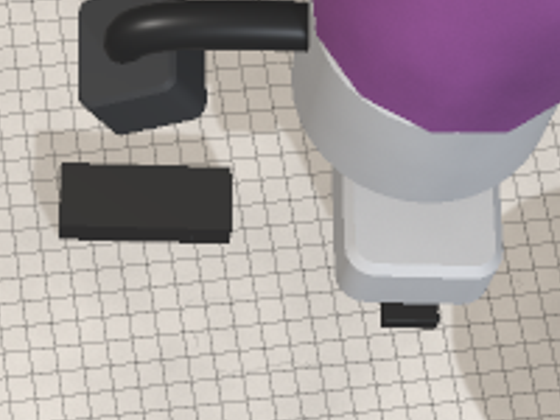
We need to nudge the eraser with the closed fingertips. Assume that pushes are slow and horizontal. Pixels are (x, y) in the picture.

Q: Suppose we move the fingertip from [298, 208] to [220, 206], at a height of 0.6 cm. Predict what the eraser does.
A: It slides along with almost no turn.
